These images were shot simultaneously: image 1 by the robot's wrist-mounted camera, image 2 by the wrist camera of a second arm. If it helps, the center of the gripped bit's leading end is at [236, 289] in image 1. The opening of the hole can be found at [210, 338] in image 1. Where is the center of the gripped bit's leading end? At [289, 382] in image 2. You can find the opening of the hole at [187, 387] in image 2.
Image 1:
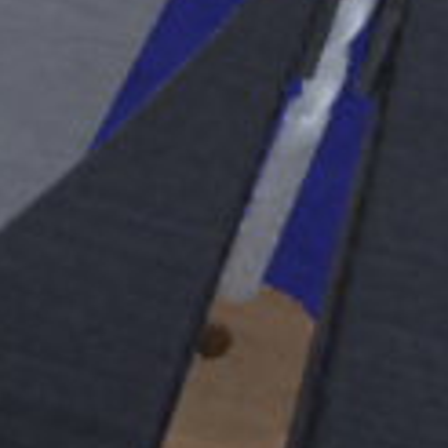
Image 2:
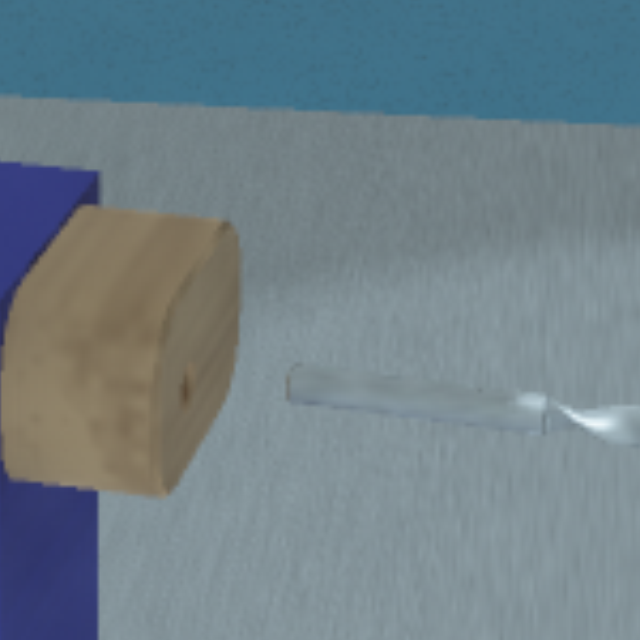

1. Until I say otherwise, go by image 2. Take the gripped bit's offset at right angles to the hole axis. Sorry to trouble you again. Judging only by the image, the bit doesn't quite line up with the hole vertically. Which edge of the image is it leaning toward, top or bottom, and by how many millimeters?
Top, 1.5 mm
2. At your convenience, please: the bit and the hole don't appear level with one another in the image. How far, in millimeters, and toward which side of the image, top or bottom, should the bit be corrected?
Toward the bottom, 1.5 mm
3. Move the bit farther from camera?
Yes
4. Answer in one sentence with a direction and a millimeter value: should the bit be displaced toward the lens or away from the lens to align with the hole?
It should be displaced 1.5 mm away from the lens.
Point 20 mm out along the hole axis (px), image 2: [415, 414]
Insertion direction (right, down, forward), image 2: [-0.96, -0.10, 0.26]
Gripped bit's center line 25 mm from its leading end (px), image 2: [579, 419]
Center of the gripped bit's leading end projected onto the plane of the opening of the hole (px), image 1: [212, 357]
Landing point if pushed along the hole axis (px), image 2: [186, 370]
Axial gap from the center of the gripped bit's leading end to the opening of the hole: 9.1 mm
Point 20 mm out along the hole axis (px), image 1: [264, 185]
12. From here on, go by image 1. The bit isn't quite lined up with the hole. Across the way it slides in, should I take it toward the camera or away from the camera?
away
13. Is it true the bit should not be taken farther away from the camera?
No
